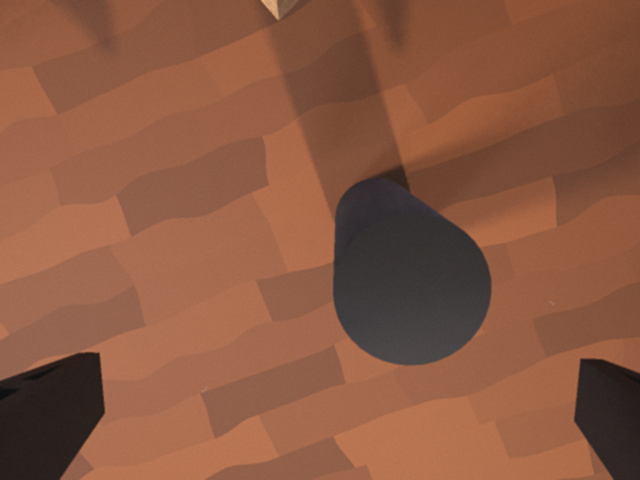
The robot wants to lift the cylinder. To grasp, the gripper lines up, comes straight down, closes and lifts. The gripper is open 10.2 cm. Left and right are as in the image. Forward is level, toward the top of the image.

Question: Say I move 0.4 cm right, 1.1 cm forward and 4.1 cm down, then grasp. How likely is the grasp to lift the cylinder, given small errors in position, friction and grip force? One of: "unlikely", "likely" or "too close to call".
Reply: likely

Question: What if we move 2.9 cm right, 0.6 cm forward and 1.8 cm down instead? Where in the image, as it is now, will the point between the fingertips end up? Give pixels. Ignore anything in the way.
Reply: (453, 332)

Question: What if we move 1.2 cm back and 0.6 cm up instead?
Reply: (335, 453)

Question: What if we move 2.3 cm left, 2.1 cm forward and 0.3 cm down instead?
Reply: (231, 286)
